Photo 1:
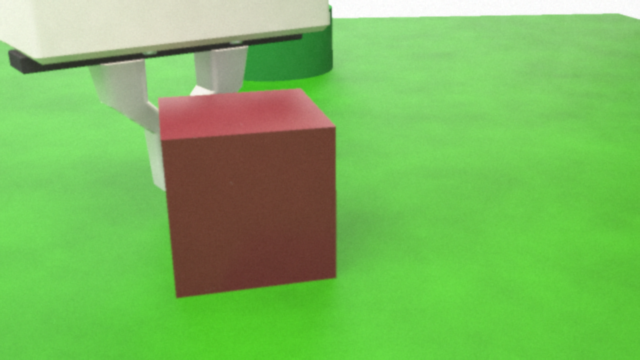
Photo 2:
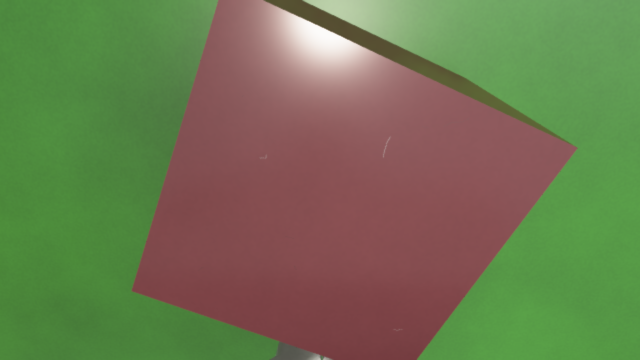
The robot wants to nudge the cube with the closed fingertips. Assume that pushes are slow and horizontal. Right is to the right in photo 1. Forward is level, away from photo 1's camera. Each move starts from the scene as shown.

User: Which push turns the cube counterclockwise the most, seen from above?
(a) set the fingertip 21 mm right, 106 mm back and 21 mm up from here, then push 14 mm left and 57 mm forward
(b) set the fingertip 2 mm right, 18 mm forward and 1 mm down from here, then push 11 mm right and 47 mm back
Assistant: (b)
